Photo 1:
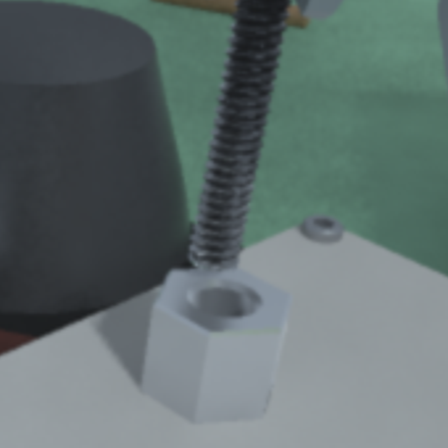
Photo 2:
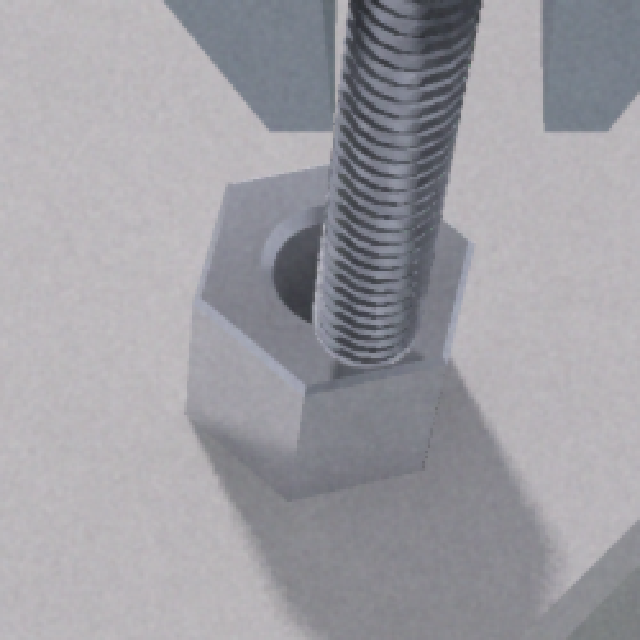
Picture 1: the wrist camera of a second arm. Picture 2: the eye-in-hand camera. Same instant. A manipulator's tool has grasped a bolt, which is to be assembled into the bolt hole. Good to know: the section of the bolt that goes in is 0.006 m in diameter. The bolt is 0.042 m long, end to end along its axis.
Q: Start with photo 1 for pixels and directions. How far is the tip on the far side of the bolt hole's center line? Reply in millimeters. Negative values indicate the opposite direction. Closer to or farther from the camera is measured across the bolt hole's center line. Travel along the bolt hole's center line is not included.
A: 4.6
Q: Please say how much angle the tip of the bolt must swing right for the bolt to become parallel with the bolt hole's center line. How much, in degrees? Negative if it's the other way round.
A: 1
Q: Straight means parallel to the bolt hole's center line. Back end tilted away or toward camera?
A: away
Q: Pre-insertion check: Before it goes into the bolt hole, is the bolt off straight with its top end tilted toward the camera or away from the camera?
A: Its top end is tilted 5° away from the camera.
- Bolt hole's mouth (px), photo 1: [224, 298]
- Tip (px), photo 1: [212, 262]
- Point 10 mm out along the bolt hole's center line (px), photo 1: [238, 219]
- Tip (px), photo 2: [366, 323]
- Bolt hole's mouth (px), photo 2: [336, 268]
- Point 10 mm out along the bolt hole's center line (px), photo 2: [353, 160]
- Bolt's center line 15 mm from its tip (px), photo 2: [388, 179]
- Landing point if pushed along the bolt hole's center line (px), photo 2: [362, 342]
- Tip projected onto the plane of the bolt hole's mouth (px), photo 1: [210, 276]
